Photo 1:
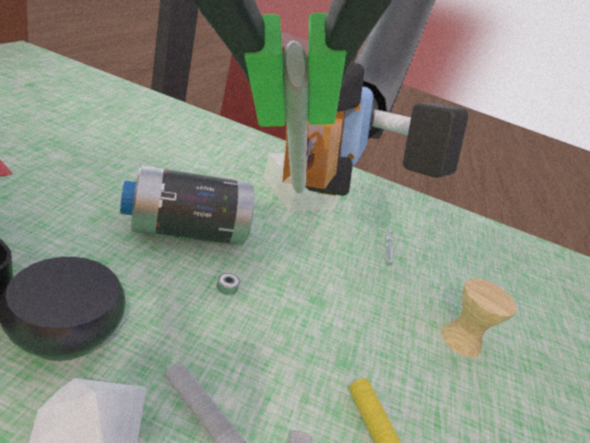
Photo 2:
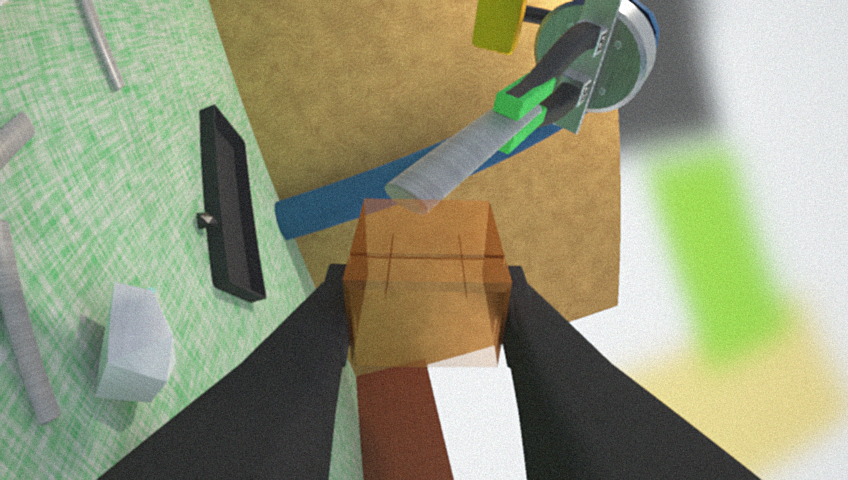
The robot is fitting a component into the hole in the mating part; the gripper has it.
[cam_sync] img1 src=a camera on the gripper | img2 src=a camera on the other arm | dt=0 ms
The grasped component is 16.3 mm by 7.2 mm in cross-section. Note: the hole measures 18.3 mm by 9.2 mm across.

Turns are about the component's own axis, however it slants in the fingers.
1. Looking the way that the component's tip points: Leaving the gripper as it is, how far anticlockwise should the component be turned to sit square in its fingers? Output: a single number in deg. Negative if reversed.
-4
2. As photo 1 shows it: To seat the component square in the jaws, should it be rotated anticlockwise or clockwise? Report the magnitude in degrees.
4° clockwise
